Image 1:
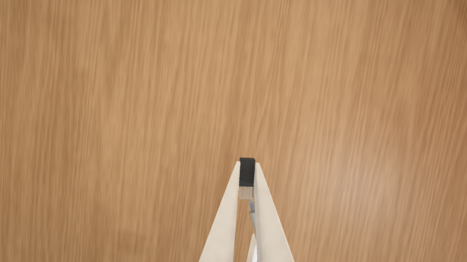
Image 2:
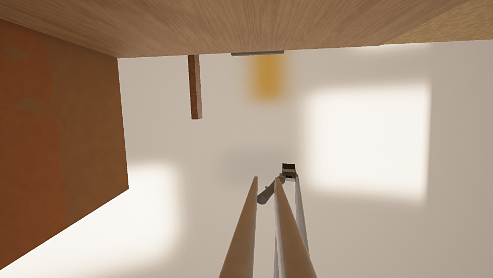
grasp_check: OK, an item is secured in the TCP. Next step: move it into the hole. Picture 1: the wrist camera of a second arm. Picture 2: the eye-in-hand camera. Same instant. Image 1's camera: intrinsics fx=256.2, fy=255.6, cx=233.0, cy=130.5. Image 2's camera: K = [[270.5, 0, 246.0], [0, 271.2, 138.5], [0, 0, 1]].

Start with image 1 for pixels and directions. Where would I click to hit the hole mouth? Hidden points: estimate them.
(245, 198)
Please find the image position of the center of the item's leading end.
(250, 200)
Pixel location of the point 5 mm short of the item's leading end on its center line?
(252, 208)
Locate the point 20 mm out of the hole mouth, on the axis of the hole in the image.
(243, 230)
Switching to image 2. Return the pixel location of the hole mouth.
(288, 176)
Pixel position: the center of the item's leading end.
(283, 176)
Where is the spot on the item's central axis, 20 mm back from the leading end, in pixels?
(272, 187)
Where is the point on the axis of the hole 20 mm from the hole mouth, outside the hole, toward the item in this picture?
(289, 186)
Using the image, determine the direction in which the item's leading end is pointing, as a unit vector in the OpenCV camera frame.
[0.43, -0.19, 0.88]
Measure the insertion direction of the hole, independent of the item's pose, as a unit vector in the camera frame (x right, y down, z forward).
[0.13, -0.13, 0.98]
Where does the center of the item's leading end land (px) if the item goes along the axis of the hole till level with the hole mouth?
(283, 176)
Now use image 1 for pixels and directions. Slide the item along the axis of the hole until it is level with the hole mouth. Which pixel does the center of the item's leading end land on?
(250, 198)
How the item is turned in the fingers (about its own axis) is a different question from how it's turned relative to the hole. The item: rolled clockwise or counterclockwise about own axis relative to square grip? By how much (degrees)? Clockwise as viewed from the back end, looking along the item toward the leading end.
Hard to tell from this view: probably between 20° clockwise and 20° counterclockwise. A closer look or another angle would help.
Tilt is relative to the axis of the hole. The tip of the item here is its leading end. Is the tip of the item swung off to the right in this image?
No.
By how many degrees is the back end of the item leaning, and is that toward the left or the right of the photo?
18°, toward the right.
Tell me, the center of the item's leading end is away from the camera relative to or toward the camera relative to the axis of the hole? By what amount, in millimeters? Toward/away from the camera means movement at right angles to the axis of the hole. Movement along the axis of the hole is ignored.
Away, 0.5 mm
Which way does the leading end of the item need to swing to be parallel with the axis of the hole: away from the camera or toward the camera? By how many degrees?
Toward, 2°
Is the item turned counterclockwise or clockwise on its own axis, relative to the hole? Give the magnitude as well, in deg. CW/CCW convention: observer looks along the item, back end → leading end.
Hard to tell from this view: somewhere between 24° clockwise and 16° counterclockwise. A closer look or another angle would help.
